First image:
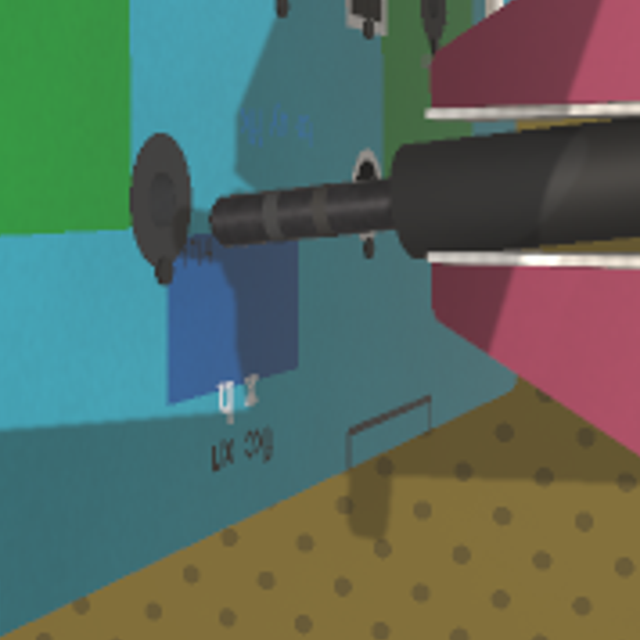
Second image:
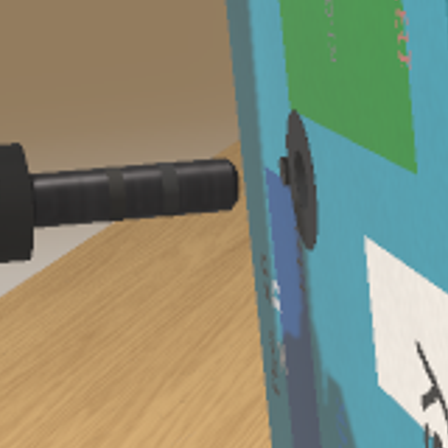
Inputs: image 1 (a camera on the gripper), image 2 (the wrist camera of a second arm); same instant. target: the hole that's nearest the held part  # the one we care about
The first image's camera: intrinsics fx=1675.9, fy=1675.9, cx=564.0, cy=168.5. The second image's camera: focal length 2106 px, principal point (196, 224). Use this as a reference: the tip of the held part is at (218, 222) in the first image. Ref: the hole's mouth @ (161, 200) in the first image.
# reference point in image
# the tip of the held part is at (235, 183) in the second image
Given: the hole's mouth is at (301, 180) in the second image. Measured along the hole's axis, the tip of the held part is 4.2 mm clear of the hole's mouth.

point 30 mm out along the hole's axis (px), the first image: (593, 199)
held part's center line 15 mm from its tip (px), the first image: (426, 199)
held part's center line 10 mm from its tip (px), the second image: (84, 196)
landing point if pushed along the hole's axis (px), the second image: (297, 175)
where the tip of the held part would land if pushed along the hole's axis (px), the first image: (161, 222)
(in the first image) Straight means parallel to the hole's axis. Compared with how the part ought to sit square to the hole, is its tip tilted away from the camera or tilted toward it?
Away from the camera
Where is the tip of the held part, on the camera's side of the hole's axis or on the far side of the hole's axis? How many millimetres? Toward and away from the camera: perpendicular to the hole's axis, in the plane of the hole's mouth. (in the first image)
0.1 mm to the camera's side
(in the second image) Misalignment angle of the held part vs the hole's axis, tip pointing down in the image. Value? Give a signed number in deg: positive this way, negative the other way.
2.2
